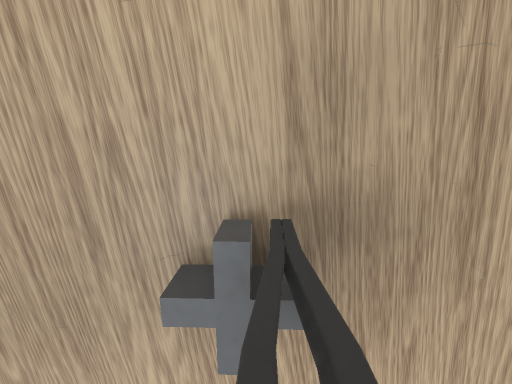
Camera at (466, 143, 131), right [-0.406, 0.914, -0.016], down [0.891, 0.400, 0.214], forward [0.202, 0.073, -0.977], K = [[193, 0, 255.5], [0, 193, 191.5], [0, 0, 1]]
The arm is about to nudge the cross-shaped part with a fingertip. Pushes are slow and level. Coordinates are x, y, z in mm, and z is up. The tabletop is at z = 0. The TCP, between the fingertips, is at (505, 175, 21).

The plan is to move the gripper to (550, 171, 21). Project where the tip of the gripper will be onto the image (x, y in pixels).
(245, 287)

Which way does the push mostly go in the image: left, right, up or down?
down

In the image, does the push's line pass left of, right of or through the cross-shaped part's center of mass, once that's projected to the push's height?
Through it

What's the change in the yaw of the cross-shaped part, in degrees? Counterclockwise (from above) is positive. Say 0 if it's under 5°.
0
